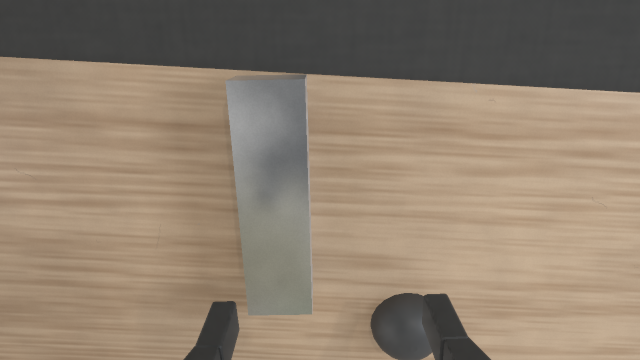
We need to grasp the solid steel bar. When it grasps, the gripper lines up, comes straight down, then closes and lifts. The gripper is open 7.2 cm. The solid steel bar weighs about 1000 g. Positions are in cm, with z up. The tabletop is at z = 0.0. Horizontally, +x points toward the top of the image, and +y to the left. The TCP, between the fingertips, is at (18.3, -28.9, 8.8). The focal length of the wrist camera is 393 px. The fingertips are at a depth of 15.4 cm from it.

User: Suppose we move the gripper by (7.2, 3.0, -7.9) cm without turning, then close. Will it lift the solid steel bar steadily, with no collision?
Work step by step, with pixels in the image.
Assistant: Open fingertips: (200, 99) and (339, 94)
Their height above the table: 0.9 cm
Way in: clear.
The fingers overlap it by 1.7 cm from their tips.
Width at the pads: 3.6 cm
Once gripped, the pads press on it head-on.
Weight: about 1000 g
Center of mass: (276, 200), 5.6 cm horizontally from the middle of where it's gripped
That's more twist than the pads can resist.
Answer: No.

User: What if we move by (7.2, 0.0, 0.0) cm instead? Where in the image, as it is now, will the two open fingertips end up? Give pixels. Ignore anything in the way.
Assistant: (222, 136) and (441, 127)

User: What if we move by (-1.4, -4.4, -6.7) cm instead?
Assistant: (340, 258) and (468, 253)

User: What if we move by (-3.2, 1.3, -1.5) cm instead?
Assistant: (219, 350) and (378, 345)

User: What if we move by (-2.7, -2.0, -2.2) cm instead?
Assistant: (293, 332) and (448, 327)
